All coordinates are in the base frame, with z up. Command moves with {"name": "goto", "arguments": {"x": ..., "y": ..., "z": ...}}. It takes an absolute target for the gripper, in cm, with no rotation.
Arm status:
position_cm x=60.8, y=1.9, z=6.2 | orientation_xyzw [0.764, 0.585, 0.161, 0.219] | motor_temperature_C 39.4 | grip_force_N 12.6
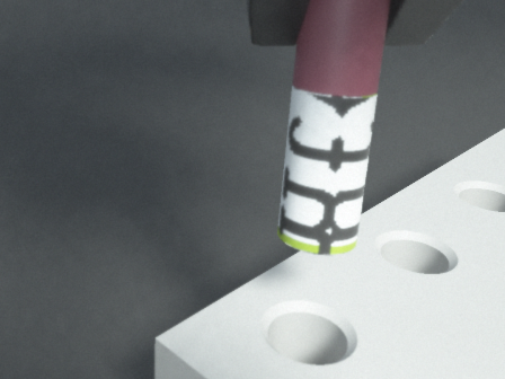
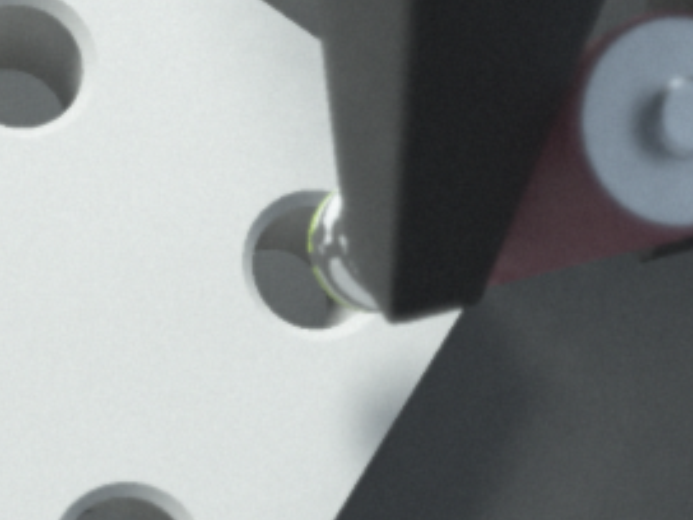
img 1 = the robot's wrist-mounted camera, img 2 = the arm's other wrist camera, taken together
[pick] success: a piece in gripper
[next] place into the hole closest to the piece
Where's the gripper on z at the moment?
6.2 cm

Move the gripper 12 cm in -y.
{"name": "goto", "arguments": {"x": 60.8, "y": -10.1, "z": 6.2}}
